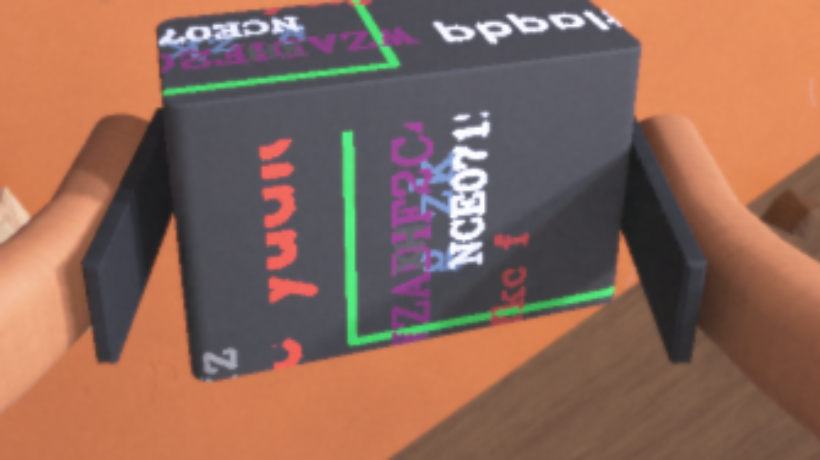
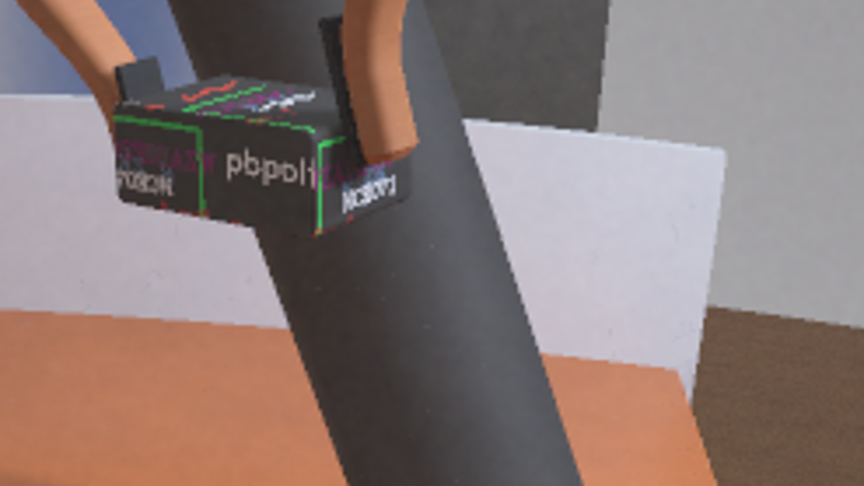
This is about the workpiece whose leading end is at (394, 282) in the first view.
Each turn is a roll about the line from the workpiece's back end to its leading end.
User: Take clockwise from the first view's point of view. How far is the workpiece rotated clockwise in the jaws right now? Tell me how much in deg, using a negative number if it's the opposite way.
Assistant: -15
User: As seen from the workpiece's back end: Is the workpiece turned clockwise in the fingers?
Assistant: no
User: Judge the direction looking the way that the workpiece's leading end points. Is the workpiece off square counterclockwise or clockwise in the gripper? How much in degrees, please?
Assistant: counterclockwise, 15 deg
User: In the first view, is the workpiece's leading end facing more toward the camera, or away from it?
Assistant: away
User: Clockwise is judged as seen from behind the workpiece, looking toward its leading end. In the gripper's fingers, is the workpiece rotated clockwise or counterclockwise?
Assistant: counterclockwise
